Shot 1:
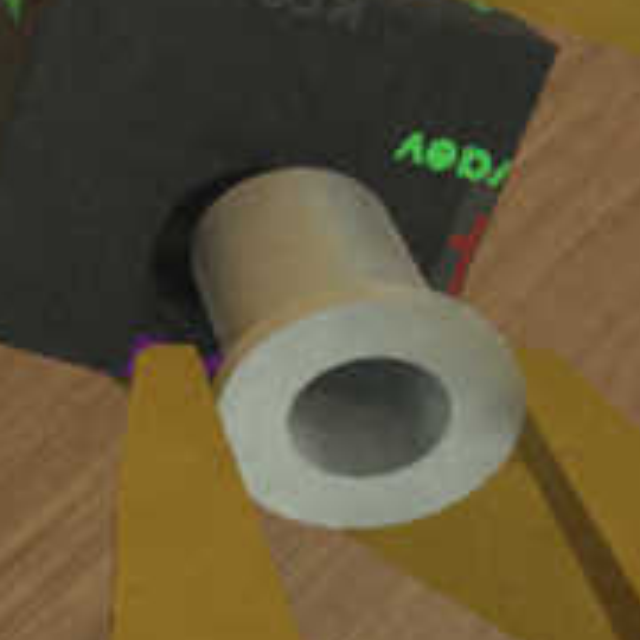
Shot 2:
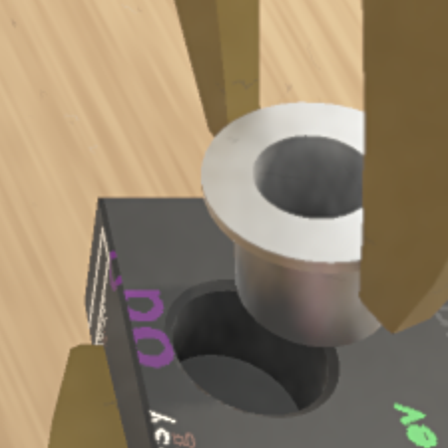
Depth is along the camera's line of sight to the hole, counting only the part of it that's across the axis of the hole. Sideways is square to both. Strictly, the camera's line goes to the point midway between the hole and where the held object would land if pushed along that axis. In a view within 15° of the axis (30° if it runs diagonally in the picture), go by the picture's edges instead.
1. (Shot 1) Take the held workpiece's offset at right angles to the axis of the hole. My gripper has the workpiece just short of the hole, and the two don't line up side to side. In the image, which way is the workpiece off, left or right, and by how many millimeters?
Right, 4.0 mm

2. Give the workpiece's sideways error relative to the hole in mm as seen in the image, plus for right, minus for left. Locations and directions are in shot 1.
+4.0 mm

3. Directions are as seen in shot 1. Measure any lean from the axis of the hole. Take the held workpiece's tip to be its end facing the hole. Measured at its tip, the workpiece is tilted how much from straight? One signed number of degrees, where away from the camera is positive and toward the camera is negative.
-11.3°

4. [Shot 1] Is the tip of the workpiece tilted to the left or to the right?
The tip is tilted to the right.

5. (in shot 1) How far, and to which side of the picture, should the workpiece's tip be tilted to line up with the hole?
7.5° to the left

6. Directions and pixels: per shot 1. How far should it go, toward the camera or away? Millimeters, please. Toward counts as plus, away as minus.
-6.1 mm
